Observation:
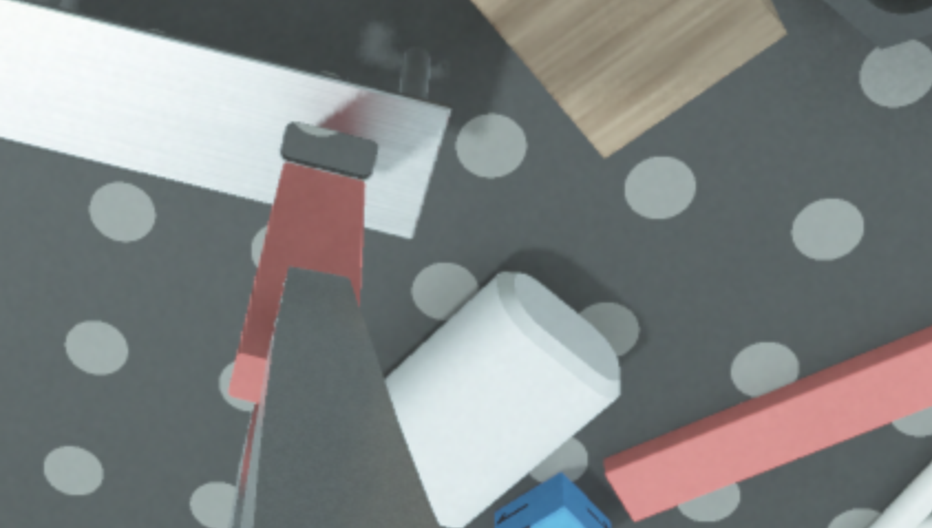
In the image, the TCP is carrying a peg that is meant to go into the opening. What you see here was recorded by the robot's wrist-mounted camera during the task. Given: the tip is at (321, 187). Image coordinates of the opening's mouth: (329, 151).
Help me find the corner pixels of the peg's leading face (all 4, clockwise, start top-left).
(283, 161), (367, 181), (358, 213), (275, 193)
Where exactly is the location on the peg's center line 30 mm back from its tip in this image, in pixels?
(312, 249)
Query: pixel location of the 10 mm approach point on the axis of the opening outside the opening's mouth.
(323, 178)
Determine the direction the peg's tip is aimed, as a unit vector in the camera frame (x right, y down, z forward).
[0.05, -0.33, 0.94]
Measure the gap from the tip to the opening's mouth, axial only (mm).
10 mm
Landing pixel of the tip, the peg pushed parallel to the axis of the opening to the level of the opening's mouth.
(326, 160)
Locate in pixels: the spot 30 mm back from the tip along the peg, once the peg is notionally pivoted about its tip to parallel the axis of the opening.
(302, 280)
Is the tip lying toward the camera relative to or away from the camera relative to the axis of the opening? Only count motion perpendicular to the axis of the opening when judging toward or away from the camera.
away
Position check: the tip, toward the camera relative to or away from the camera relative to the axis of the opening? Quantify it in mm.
away, 2 mm
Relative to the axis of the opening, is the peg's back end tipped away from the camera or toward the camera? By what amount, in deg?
toward, 10 degrees
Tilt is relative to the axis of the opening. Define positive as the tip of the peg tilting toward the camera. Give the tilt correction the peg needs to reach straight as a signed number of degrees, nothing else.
10
